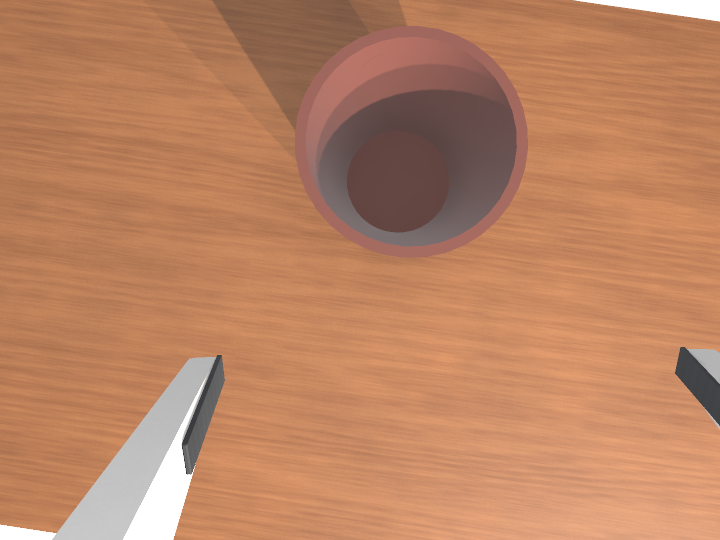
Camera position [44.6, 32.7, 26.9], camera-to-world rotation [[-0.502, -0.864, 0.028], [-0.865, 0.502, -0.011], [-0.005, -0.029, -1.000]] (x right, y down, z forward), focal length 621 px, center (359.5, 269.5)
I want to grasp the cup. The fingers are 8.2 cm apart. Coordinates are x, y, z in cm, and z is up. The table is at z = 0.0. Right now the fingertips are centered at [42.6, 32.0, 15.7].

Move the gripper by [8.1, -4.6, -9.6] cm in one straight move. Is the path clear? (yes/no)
yes

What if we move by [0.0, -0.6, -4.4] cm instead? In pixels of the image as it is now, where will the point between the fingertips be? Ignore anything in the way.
[447, 329]

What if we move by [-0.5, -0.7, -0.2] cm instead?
[494, 368]

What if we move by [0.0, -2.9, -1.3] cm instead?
[565, 283]

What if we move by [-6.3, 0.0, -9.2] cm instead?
[508, 498]

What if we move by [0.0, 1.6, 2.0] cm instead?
[373, 435]
